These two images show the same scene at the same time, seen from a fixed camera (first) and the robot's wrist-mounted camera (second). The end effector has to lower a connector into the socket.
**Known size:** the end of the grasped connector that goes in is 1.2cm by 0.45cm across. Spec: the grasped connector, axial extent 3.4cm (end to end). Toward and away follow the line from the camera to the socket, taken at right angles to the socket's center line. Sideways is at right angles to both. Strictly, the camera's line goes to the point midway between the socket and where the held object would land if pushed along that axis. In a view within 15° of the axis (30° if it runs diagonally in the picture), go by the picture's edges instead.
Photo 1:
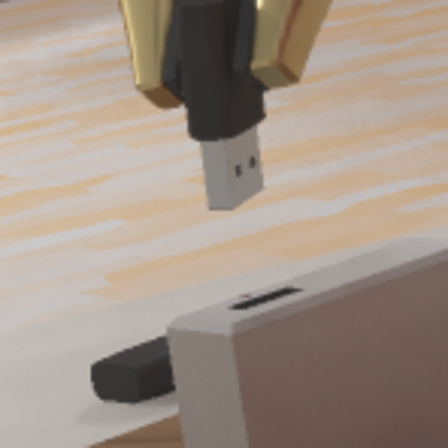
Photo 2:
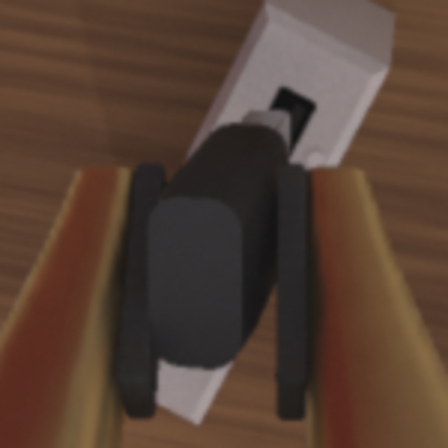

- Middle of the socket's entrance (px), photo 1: (265, 298)
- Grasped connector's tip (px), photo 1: (236, 200)
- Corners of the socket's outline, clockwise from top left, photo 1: (224, 308), (285, 287), (306, 289), (244, 310)
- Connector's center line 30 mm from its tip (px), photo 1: (215, 21)
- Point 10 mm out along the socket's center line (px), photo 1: (256, 239)
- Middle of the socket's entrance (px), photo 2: (276, 138)
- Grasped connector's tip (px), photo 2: (268, 164)
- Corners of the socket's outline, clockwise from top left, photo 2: (280, 83), (319, 103), (272, 192), (234, 172)
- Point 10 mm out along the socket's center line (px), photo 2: (266, 164)
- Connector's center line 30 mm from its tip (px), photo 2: (206, 264)
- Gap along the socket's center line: 17.4 mm
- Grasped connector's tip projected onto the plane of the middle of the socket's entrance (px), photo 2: (286, 119)
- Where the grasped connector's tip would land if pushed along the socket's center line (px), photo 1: (252, 303)
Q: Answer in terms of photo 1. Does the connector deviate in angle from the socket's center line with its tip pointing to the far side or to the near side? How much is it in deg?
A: Far side, 3 degrees
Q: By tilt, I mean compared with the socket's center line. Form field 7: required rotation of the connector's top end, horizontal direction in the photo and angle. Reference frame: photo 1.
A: Left, 2°
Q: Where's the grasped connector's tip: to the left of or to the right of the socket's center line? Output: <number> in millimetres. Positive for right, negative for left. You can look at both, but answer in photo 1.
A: -2.2
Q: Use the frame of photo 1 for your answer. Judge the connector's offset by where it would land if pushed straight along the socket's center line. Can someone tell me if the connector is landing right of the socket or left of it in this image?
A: It's landing left of it.
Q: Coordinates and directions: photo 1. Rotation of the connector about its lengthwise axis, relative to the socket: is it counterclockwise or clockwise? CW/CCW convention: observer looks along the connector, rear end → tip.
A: Counterclockwise
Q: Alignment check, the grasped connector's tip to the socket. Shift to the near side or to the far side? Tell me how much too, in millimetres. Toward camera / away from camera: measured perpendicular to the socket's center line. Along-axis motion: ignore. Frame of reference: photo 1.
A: Far side, 1.7 mm
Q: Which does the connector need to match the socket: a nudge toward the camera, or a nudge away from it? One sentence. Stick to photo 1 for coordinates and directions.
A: It needs a nudge away from the camera.
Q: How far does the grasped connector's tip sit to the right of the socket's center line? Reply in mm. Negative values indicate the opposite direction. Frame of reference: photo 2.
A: +0.2
